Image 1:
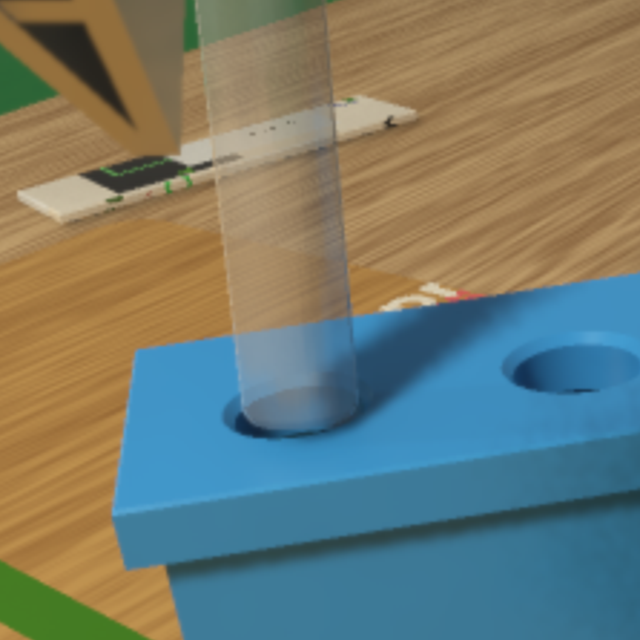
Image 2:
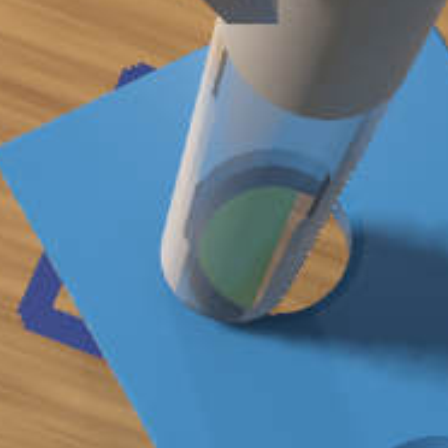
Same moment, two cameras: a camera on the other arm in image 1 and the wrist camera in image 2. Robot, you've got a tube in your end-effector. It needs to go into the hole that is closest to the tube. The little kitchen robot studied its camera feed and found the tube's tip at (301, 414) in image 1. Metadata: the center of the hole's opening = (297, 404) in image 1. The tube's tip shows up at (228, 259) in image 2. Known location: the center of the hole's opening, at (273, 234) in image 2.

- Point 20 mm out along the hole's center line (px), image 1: (264, 220)
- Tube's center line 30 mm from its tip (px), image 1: (271, 109)
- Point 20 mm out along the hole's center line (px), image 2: (272, 149)
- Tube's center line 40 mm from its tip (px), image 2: (304, 64)
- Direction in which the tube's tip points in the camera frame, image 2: [-0.25, 0.17, 0.95]
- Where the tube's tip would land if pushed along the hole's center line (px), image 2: (228, 263)
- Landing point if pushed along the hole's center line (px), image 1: (303, 422)

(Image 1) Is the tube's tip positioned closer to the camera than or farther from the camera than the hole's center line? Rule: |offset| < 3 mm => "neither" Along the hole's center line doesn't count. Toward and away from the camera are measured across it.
Closer

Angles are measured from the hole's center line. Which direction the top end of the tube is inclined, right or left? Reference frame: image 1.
It is inclined to the right.

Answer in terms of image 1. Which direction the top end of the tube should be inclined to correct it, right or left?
It should be inclined to the left.

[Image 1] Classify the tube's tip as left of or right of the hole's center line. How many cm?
Right, 0.02 cm

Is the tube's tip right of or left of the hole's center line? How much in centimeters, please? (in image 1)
Right, 0.02 cm

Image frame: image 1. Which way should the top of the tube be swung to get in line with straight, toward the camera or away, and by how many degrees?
Toward the camera, 8°
